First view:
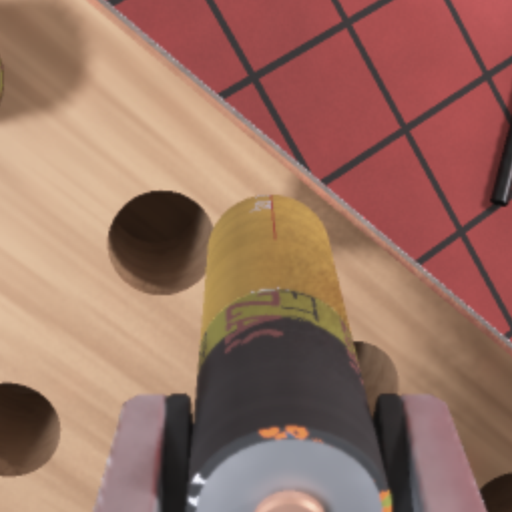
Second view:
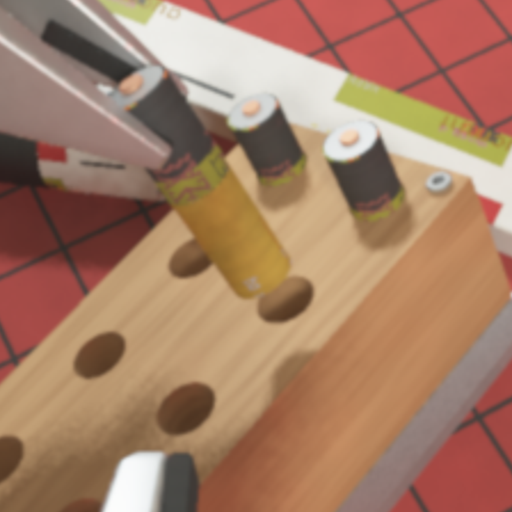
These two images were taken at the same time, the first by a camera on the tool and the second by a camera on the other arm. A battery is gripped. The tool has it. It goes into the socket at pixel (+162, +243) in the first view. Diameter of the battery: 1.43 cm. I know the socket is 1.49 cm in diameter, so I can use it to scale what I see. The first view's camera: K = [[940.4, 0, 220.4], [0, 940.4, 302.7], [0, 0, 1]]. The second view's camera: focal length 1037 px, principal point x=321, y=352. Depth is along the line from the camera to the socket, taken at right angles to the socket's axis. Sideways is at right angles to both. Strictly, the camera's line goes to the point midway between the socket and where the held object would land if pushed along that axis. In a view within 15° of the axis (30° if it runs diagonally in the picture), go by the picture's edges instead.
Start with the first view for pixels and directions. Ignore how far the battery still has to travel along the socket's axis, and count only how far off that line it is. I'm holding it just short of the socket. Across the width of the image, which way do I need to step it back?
To the left.

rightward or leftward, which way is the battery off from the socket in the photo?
rightward

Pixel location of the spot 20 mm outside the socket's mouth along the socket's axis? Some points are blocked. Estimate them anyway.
x=168, y=286

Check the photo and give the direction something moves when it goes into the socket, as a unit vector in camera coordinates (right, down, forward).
[-0.10, -0.31, 0.95]

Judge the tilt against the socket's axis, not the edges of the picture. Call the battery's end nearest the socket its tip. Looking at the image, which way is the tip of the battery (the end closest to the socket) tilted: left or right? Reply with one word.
right

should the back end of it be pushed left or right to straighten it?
right

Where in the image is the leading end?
x=268, y=251

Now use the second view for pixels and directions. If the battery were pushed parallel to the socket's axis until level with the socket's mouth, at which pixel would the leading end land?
x=297, y=333

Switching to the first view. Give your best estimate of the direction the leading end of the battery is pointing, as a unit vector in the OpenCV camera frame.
[0.02, -0.42, 0.91]

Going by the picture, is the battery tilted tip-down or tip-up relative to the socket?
tip-up

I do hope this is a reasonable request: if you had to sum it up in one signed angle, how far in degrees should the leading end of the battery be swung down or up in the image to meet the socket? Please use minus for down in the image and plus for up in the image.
-7°

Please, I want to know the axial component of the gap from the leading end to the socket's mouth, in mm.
19.9 mm

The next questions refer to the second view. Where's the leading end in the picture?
x=263, y=276

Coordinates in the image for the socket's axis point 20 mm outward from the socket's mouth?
x=251, y=242

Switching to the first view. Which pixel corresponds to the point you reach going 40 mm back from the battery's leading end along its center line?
x=282, y=438

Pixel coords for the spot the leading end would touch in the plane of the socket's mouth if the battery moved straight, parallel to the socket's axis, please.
x=247, y=214

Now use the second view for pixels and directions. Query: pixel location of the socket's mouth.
x=285, y=299

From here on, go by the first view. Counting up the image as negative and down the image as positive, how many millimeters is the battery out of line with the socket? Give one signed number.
-3.9 mm

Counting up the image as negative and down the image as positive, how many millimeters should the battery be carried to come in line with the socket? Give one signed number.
+3.9 mm

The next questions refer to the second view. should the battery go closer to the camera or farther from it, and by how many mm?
farther from the camera, 12.3 mm

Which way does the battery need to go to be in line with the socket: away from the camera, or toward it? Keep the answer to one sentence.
It needs to go away from the camera.
